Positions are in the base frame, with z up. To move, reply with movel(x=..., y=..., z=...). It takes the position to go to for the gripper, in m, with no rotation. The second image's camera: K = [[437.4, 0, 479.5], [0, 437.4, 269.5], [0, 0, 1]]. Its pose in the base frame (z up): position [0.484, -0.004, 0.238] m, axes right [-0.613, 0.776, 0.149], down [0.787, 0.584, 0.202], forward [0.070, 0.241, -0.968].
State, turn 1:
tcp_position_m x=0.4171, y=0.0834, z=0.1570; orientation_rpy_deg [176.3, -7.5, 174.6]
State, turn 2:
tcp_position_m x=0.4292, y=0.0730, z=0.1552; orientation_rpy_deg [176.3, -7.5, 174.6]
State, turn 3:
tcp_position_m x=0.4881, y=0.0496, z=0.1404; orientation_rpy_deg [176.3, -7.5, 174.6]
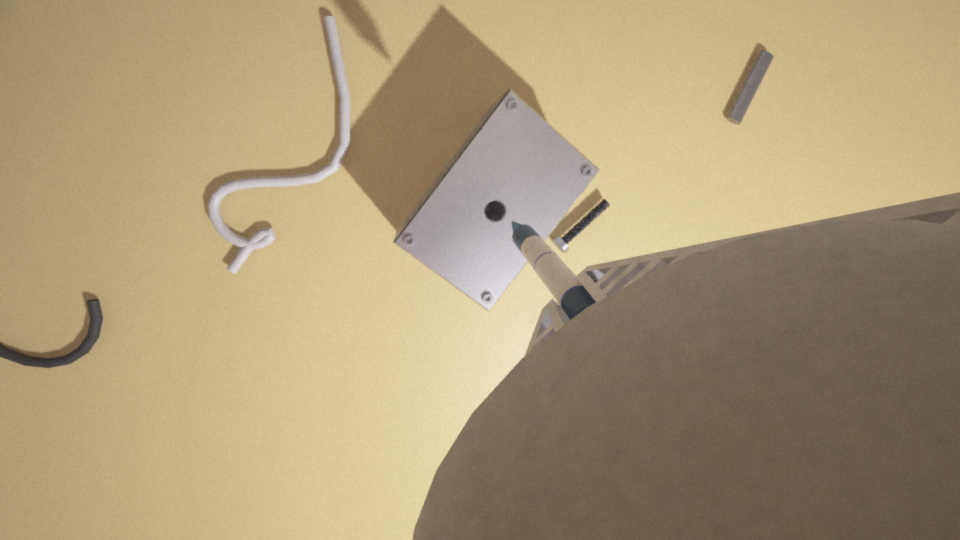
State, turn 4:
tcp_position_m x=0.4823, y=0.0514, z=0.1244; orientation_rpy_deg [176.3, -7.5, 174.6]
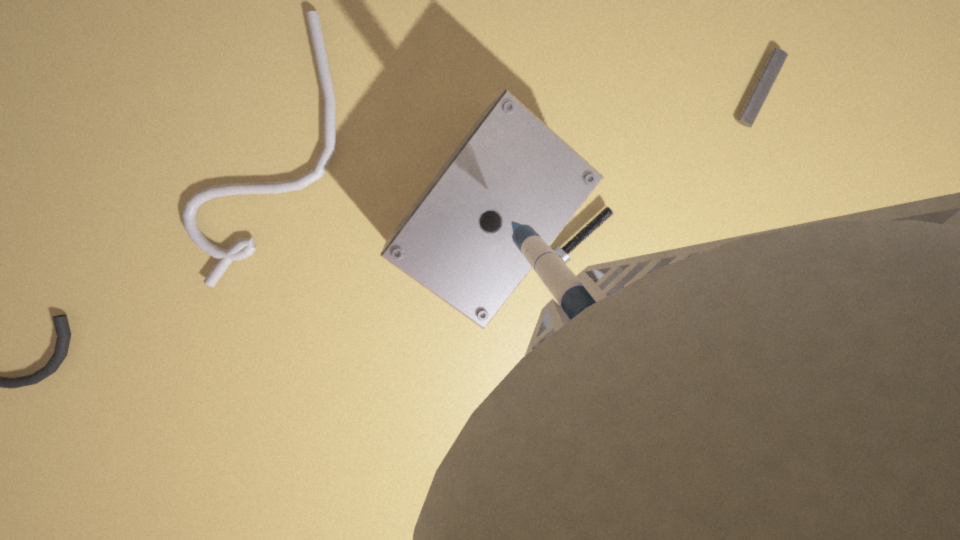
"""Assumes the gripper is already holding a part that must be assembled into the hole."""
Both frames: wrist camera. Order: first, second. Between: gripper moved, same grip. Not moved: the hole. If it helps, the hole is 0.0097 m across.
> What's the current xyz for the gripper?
x=0.4823, y=0.0514, z=0.1244
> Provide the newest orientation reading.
[176.3, -7.5, 174.6]
